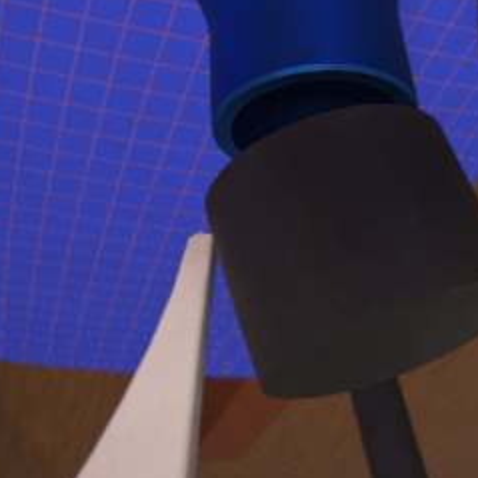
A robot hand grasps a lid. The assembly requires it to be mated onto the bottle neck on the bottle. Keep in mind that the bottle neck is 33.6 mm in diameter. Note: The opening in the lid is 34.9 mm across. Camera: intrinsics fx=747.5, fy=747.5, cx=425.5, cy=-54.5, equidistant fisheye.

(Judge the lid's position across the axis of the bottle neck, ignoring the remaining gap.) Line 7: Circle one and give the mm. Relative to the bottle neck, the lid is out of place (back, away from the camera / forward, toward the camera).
Back, away from the camera, 1.9 mm

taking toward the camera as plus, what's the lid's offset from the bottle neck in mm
-1.9 mm

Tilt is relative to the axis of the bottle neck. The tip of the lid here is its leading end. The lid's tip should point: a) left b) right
b

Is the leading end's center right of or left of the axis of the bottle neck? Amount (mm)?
right, 0.6 mm

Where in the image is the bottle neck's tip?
(316, 129)

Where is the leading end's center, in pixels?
(327, 180)

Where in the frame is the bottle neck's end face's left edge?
(217, 140)

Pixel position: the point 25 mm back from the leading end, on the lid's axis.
(386, 323)

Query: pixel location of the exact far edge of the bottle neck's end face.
(323, 175)

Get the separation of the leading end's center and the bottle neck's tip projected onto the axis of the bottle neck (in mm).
8.4 mm

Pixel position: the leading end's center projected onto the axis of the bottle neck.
(322, 175)

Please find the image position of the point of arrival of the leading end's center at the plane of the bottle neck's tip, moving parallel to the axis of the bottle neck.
(321, 134)

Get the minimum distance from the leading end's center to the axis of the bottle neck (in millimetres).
2.0 mm
